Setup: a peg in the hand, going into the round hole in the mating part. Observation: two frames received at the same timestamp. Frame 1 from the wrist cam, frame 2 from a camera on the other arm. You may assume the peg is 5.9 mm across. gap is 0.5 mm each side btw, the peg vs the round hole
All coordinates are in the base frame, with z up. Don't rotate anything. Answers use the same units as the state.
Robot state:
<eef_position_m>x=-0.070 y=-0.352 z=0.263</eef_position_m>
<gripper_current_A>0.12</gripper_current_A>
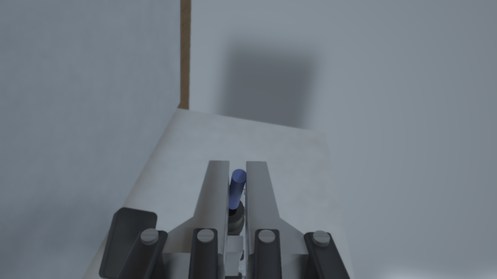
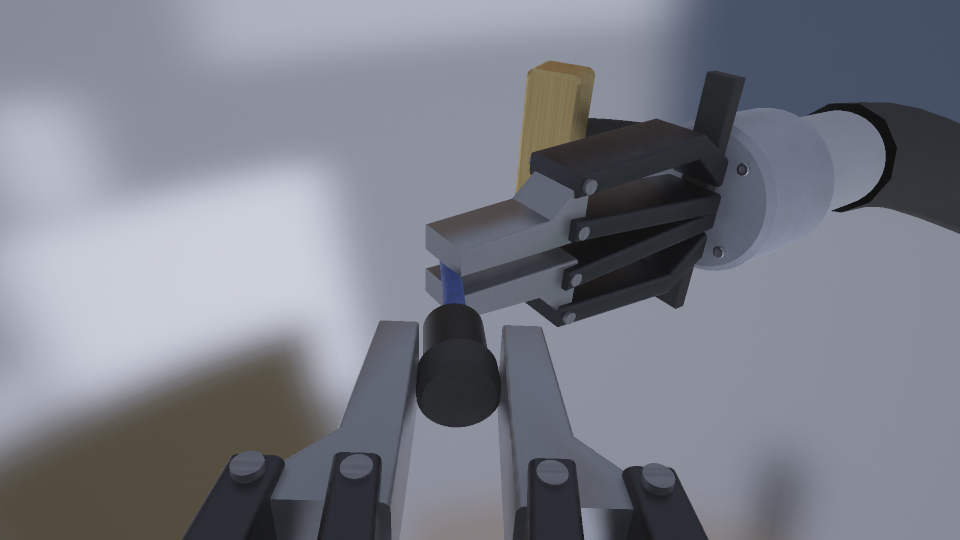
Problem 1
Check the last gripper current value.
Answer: 0.12 A
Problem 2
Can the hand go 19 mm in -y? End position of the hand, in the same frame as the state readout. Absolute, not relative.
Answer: x=-0.070 y=-0.371 z=0.263
